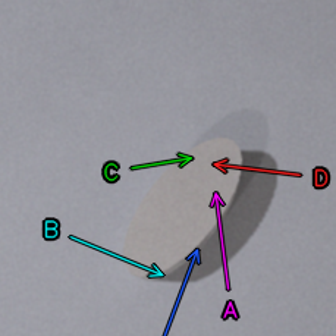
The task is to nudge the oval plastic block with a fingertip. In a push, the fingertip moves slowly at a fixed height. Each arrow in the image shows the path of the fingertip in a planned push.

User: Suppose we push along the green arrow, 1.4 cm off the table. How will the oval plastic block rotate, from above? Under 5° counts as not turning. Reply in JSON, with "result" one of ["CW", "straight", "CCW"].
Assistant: {"result": "CW"}

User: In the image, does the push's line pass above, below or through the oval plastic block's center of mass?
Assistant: Above it

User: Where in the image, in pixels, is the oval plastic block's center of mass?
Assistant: (184, 209)
